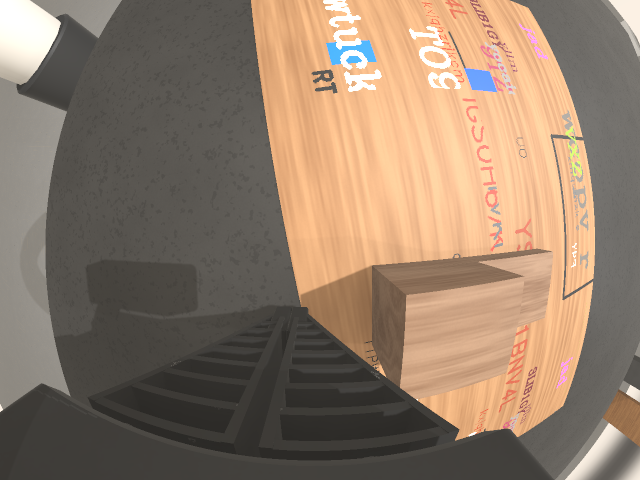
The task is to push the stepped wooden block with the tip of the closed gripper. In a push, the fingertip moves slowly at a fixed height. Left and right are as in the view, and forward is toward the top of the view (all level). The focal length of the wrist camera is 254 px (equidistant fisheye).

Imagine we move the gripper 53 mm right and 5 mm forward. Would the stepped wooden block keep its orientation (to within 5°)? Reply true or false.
true

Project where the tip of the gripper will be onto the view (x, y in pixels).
[400, 313]

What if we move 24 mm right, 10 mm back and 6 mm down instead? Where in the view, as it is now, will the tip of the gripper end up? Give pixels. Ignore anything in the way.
[340, 338]
